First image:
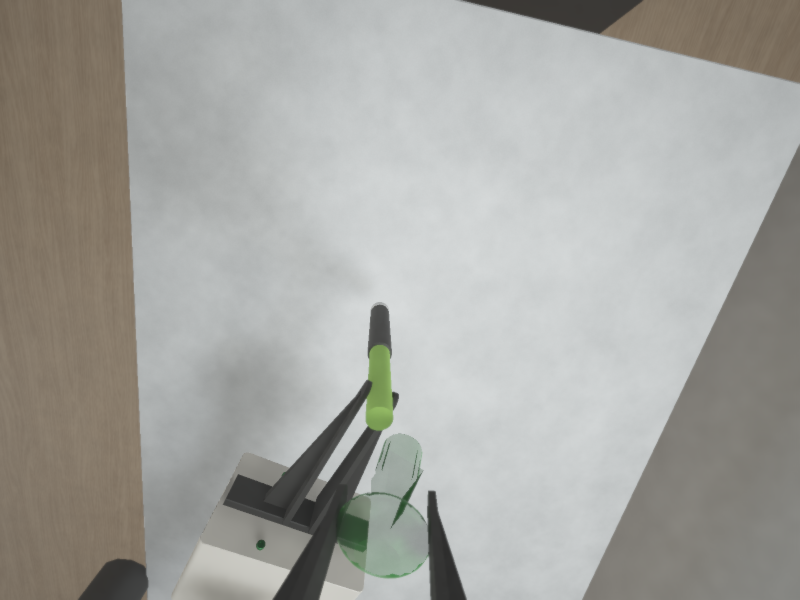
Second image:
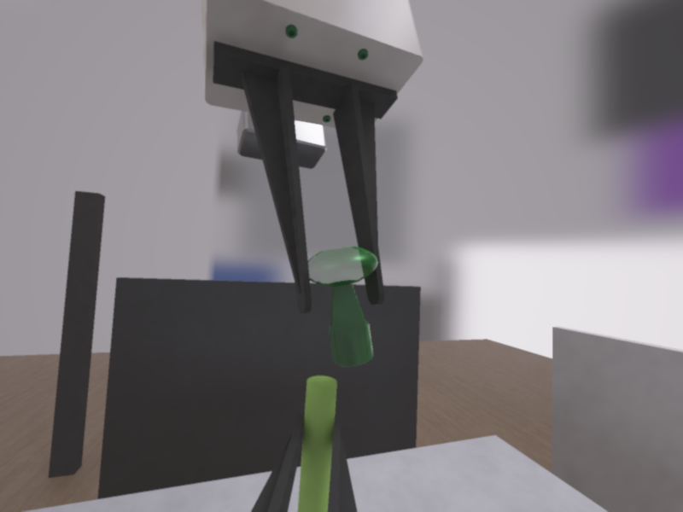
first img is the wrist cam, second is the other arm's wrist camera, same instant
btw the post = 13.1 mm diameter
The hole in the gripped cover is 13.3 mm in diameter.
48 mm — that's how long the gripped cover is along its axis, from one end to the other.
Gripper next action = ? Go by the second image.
Tilt the gripped cover's rear end 12° right and 6° away from the camera, pivoting on its leading end. Move the gripped cover 1.3 cm left and 0.2 cm away from the camera. Then guide it straight on.
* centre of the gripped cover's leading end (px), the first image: (402, 450)
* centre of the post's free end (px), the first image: (379, 418)
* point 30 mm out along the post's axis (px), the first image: (379, 468)
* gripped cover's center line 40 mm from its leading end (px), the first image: (382, 534)
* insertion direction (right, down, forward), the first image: [-0.05, -0.30, 0.95]
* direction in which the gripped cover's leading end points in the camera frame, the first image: [0.17, -0.28, 0.94]
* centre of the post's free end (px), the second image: (322, 381)
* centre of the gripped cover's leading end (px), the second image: (353, 357)
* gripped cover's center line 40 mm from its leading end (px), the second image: (339, 266)
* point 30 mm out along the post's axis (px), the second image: (326, 312)
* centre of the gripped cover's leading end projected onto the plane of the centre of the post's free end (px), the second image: (351, 385)
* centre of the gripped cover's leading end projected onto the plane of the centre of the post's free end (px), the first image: (401, 432)
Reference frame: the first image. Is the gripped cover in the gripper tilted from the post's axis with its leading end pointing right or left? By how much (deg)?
right, 13°
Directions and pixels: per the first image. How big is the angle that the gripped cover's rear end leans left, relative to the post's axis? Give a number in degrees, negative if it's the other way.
13
